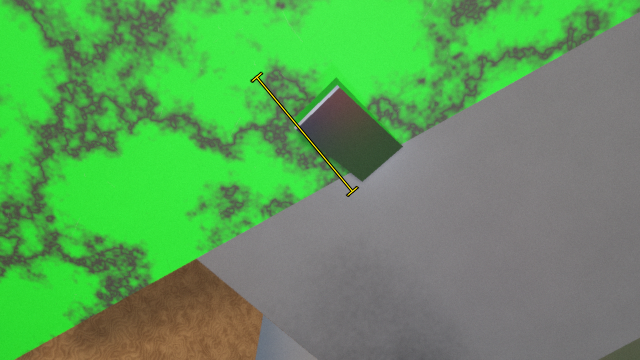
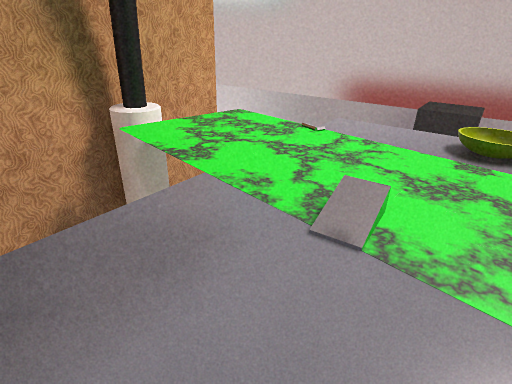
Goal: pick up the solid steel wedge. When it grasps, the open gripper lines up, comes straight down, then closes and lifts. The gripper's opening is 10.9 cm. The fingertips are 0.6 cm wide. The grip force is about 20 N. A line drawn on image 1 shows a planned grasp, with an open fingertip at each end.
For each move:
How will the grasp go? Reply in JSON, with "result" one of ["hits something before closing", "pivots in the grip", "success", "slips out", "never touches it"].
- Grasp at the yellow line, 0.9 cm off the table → {"result": "slips out"}
